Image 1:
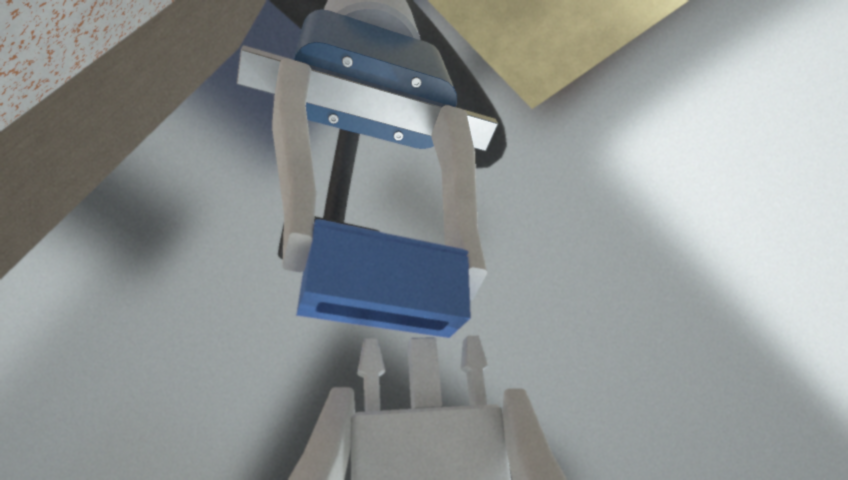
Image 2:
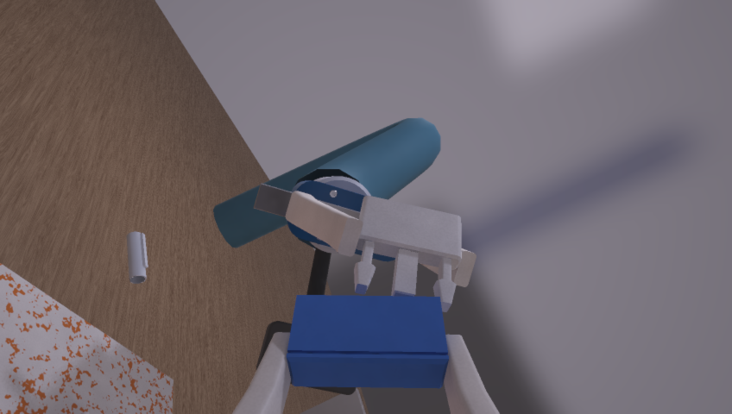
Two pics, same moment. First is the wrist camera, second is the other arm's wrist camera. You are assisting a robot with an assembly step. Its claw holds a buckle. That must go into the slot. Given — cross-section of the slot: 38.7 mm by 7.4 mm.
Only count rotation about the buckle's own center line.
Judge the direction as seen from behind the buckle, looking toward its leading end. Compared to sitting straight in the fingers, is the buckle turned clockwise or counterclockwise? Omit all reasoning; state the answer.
clockwise
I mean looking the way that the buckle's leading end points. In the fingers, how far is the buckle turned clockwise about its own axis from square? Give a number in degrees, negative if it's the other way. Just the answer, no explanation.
11
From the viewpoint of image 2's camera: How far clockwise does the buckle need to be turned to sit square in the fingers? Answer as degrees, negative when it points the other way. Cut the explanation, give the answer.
11
